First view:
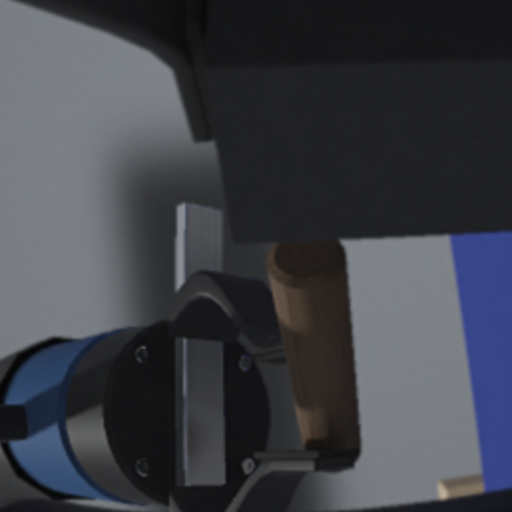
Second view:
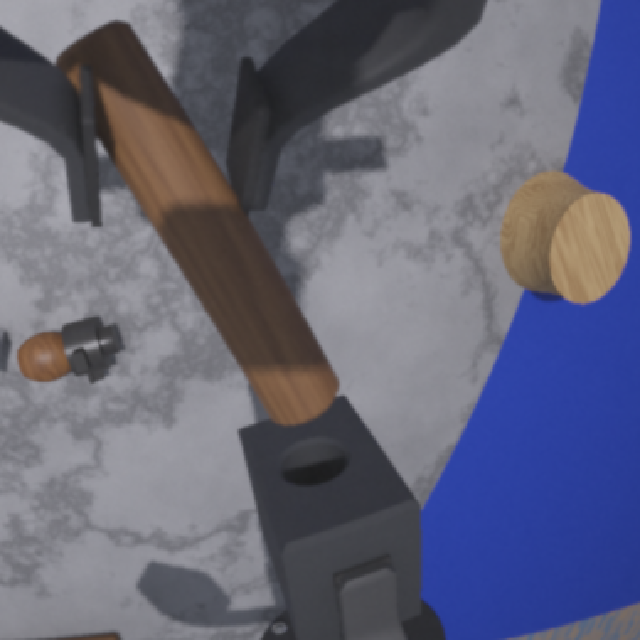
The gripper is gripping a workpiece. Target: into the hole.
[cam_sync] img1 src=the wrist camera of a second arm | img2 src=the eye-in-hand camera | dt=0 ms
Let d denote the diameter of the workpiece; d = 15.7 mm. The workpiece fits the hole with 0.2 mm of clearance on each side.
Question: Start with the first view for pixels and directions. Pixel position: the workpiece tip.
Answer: x=306, y=253

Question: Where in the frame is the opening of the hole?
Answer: x=388, y=166

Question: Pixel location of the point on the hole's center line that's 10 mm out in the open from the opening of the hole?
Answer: x=383, y=197

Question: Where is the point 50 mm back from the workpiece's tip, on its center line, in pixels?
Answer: x=325, y=390

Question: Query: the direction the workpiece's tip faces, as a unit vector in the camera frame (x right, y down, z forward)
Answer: [-0.08, -0.77, -0.63]

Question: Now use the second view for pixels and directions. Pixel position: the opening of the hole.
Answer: x=313, y=460

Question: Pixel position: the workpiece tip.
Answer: x=307, y=403

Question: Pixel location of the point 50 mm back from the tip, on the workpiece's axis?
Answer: x=183, y=192

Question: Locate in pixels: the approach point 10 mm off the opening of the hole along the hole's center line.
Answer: x=307, y=428

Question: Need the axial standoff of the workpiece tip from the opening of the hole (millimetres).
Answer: 26.7 mm

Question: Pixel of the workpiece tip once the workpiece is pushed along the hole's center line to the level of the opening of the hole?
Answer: x=323, y=498

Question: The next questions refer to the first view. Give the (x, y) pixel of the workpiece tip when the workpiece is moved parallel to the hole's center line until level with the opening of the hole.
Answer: x=305, y=178

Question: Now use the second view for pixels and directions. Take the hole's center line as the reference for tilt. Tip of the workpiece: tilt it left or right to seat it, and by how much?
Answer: Left by 16°

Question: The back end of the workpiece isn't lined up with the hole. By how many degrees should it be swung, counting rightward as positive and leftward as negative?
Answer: +16°

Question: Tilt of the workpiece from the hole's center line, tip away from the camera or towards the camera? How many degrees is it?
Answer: Towards, 1°

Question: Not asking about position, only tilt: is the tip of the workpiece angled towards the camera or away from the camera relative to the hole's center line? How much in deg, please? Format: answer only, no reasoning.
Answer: Towards, 1°

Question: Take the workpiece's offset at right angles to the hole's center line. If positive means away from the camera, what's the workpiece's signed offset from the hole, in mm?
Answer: -14.2 mm

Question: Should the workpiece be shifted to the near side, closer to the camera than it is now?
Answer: No
